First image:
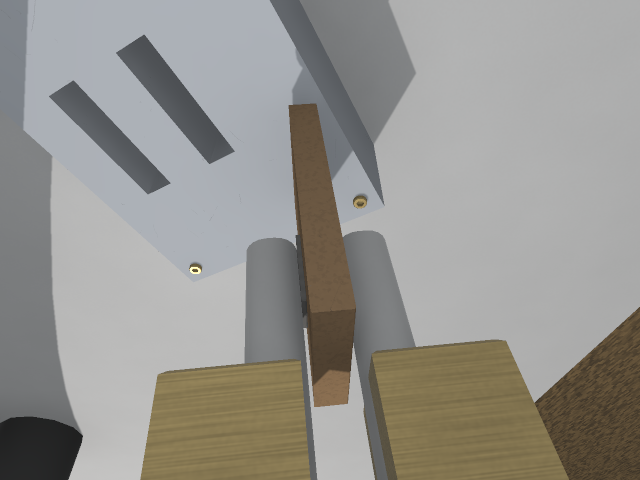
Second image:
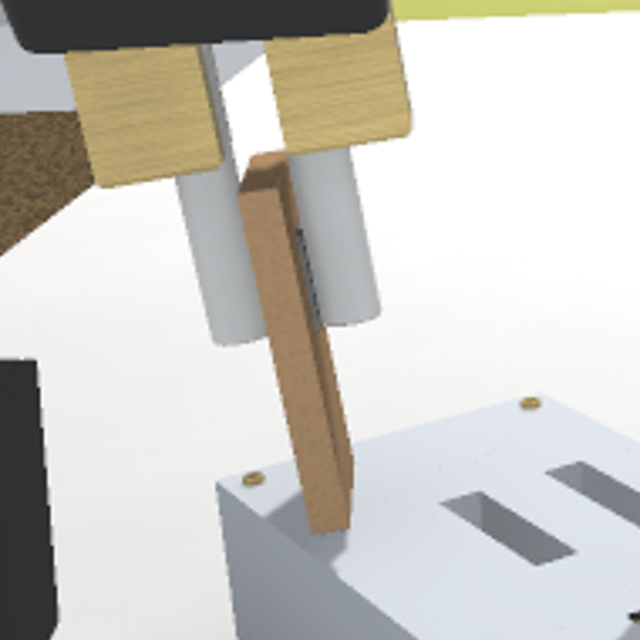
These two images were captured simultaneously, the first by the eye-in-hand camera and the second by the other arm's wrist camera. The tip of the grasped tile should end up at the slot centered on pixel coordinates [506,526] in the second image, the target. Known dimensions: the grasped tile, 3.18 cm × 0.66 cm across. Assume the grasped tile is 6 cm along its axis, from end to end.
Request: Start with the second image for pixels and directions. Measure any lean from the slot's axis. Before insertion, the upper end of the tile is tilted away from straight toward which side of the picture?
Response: Left

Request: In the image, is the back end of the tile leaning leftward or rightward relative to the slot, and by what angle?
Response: Leftward, 5.4°

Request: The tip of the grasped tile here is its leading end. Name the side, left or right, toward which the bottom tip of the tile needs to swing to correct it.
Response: left

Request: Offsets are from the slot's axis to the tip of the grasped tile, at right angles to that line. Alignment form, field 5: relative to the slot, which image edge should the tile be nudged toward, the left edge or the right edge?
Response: Right edge

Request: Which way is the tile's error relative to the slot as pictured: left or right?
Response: Left

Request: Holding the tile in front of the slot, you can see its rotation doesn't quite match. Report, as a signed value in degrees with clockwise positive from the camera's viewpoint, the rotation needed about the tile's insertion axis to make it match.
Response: -27.4 degrees

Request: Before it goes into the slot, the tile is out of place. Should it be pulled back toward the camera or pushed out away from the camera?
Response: Pulled back

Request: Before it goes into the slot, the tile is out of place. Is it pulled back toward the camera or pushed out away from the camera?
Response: Pushed out

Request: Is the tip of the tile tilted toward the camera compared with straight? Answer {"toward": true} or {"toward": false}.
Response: {"toward": true}

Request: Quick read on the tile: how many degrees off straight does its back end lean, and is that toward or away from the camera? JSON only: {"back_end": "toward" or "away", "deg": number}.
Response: {"back_end": "away", "deg": 1.9}

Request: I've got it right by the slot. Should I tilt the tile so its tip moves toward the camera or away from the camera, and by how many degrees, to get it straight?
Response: Tip away from the camera, 1.9°
